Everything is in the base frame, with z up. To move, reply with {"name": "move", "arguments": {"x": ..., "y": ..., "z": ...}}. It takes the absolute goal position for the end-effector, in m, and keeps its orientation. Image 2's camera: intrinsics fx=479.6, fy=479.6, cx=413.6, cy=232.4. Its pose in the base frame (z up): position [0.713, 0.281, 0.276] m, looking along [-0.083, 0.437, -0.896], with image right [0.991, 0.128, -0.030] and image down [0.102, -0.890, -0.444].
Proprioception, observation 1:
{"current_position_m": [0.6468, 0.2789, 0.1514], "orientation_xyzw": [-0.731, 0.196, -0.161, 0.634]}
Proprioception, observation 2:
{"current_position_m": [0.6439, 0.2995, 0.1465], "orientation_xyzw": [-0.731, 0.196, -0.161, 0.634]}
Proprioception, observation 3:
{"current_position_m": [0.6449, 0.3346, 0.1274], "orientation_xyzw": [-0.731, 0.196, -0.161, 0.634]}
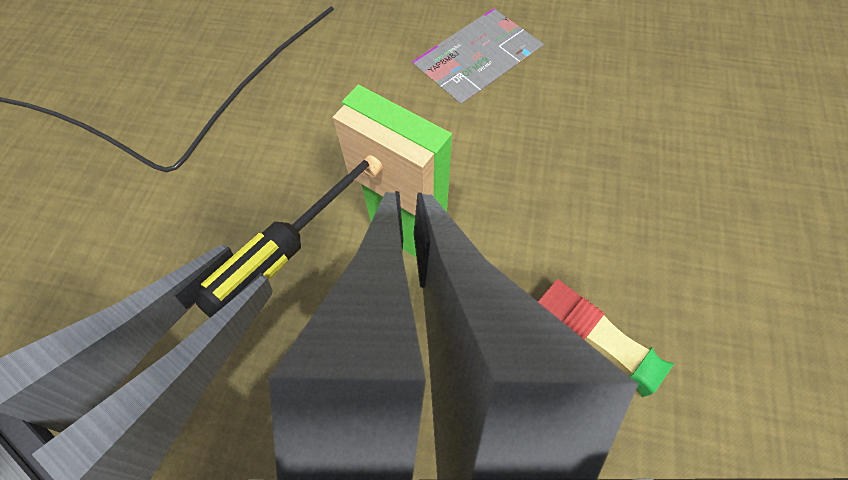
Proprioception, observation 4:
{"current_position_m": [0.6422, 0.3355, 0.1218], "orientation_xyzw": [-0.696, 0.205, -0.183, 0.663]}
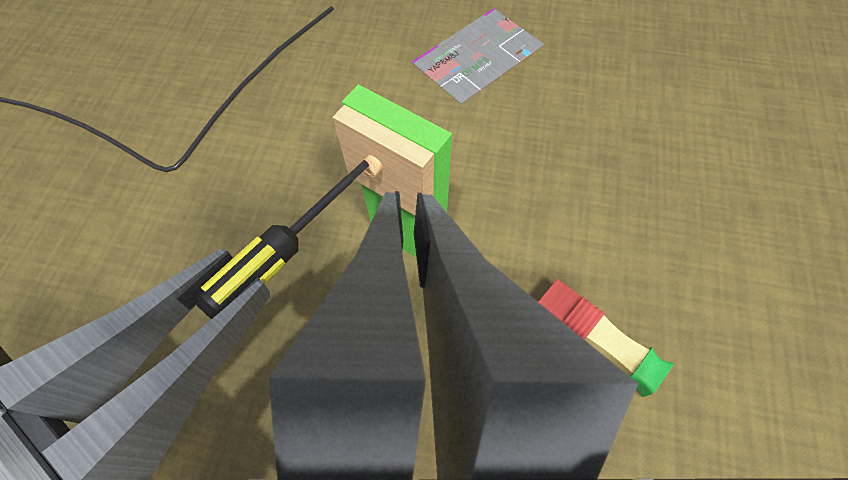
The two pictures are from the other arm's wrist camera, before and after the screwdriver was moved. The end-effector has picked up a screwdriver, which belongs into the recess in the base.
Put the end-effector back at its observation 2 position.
{"name": "move", "arguments": {"x": 0.6439, "y": 0.2995, "z": 0.1465}}
